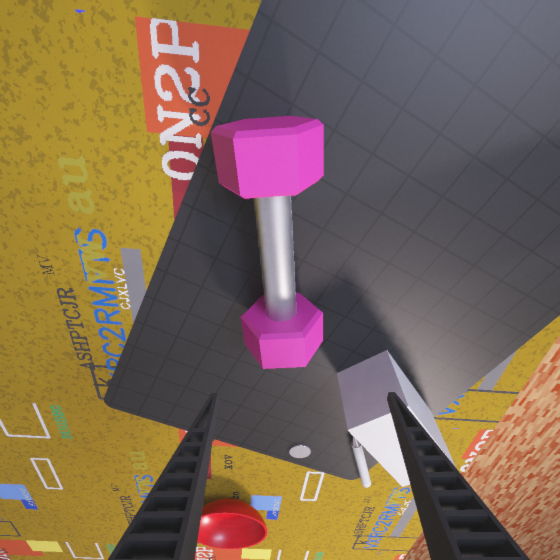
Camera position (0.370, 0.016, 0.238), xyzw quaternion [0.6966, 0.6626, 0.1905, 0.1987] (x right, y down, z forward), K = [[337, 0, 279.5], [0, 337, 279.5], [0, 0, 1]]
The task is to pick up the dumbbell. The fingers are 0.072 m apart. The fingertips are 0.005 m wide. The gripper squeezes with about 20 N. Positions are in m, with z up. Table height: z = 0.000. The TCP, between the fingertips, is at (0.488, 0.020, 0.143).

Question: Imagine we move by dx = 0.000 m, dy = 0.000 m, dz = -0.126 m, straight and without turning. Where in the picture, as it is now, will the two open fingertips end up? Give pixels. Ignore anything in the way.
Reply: (244, 256) and (341, 256)

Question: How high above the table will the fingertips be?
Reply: 0.016 m

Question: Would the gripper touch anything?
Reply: No.
